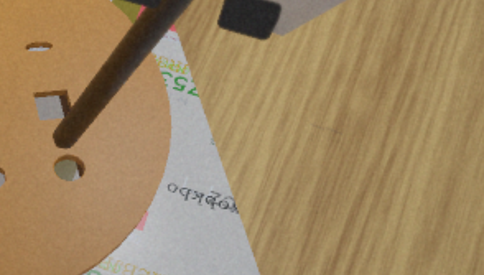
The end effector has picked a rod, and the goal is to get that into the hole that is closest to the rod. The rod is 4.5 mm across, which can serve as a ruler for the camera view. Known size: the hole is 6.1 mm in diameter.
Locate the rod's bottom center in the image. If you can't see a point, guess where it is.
(59, 143)
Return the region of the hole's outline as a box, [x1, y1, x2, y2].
[54, 155, 84, 180]
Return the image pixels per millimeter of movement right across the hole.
5.0
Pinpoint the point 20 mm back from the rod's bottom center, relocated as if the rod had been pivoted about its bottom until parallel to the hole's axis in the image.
(74, 69)
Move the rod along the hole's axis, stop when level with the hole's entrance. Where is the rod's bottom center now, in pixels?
(54, 170)
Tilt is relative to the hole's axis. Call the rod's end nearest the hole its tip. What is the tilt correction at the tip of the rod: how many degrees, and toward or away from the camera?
10° toward the camera
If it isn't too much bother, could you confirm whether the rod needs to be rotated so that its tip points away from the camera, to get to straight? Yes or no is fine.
No
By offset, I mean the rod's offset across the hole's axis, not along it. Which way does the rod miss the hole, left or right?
left
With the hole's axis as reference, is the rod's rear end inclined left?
No
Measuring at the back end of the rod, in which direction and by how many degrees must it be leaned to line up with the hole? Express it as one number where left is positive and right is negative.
+13°
